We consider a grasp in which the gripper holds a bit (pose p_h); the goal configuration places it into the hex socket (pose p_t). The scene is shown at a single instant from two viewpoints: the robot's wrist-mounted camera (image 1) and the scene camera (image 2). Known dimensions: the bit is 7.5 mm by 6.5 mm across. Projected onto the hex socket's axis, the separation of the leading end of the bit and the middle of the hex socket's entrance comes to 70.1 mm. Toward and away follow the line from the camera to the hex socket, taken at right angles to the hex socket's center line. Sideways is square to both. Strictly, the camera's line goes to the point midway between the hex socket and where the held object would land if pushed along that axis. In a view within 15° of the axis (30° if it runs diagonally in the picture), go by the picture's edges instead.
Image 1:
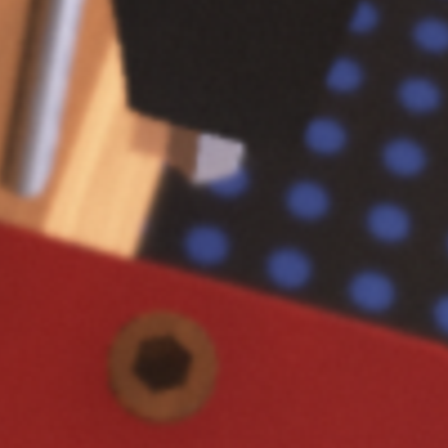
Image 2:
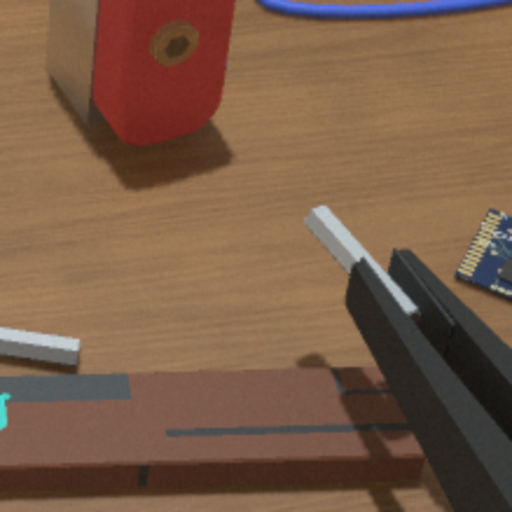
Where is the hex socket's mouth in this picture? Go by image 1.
[162, 363]
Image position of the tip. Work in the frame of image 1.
[205, 148]
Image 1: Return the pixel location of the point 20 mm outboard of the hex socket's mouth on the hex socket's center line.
[167, 313]
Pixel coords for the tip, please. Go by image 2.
[315, 215]
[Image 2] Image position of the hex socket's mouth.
[177, 46]
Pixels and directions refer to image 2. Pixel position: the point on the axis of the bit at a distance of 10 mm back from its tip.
[339, 242]
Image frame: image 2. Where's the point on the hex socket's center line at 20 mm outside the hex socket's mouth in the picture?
[213, 92]
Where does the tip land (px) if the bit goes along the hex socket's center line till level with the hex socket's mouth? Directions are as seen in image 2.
[177, 42]
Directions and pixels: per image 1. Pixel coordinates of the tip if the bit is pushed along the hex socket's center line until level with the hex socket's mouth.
[175, 365]
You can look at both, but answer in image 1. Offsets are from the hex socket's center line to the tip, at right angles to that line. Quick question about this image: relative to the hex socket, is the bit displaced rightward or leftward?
It's displaced rightward.
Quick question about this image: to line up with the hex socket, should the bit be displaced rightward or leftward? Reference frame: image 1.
It should be displaced leftward.
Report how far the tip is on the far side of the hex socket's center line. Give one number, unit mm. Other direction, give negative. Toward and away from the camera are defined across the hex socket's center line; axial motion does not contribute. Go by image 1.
-0.1
